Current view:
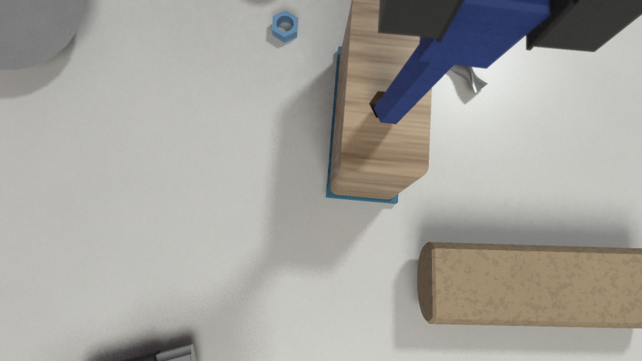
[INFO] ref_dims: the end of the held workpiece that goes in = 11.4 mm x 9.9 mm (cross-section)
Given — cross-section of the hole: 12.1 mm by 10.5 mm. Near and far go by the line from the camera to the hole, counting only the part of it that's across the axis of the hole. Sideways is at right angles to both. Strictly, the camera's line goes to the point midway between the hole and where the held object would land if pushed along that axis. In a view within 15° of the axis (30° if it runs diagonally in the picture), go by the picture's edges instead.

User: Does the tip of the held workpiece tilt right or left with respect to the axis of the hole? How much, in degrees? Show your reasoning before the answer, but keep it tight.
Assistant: Tip at [389, 110]
50 mm back along its center line: [435, 54]
If it were straight, that would be at [426, 46]
The difference has a component of 11.2 px right
At about 3.91 px/mm, that's 11.2 / 3.91 = 2.9 mm
Its top leans asin(2.9 / 50) = 3° that way, so its tip points left
Answer: left, 3 deg
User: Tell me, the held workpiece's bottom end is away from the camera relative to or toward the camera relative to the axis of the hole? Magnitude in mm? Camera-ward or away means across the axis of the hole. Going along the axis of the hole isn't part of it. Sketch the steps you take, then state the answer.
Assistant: Tip at [389, 110], hole at [384, 105]
Gap along the axis ≈ 6.4 mm
Pushed straight in, it lands at [385, 116]
Its miss has a component of 9.2 px toward the camera
Scale that way ≈ 2.53 px/mm
Offset = 9.2 / 2.53 = 3.6 mm
Answer: toward, 3.6 mm
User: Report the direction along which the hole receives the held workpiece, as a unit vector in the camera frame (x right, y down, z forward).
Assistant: [-0.05, 0.18, 0.98]
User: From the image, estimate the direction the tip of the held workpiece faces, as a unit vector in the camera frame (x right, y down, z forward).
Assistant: [-0.10, 0.14, 0.98]
